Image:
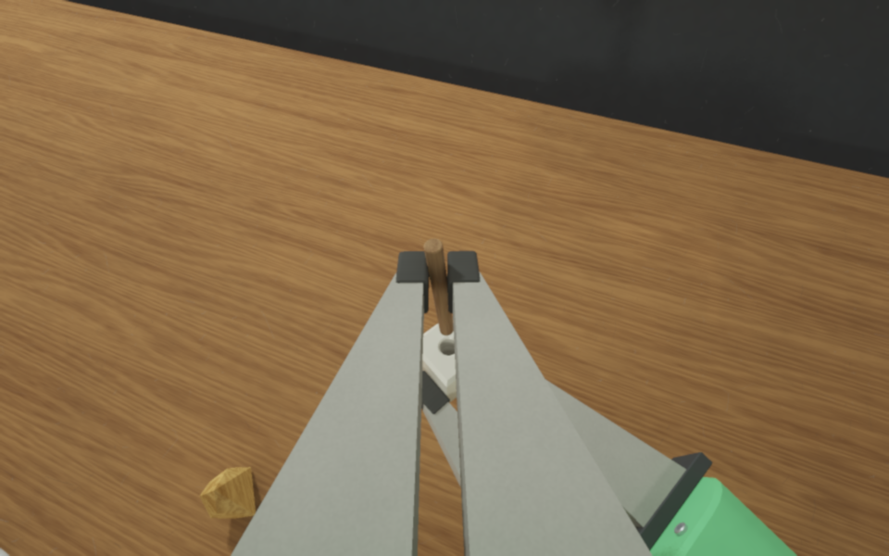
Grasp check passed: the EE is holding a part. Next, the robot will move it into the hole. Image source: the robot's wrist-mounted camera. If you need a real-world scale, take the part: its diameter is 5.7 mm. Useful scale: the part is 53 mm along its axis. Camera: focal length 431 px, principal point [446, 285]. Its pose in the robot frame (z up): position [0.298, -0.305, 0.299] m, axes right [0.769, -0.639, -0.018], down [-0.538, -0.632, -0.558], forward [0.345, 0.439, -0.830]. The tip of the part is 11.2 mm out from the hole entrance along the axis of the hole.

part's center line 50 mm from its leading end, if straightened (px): [445, 250]
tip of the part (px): [446, 329]
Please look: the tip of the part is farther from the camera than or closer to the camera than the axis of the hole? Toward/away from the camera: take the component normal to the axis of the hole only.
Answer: farther
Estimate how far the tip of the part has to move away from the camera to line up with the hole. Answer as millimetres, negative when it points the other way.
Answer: -1.8
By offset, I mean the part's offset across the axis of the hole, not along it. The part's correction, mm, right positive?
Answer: 0.7 mm
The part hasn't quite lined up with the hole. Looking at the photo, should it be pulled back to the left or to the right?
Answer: It should be pulled back to the right.
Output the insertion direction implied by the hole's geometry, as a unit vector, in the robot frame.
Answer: [-0.01, 0.00, -1.00]
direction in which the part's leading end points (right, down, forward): [0.08, 0.56, 0.82]
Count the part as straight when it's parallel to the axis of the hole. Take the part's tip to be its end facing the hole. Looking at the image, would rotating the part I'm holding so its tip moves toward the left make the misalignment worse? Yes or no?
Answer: No
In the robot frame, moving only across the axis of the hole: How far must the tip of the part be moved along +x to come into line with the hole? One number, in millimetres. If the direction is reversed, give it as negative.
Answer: -0.6
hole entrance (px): [448, 346]
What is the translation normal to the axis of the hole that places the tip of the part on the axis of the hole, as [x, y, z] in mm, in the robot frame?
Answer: [-0.6, -1.8, 0.0]
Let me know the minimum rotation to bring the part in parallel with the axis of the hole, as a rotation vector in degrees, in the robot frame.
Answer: [2, 3, 0]
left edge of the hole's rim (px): [439, 346]
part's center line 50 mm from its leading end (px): [434, 250]
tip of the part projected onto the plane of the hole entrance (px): [446, 342]
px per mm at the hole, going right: 2.4
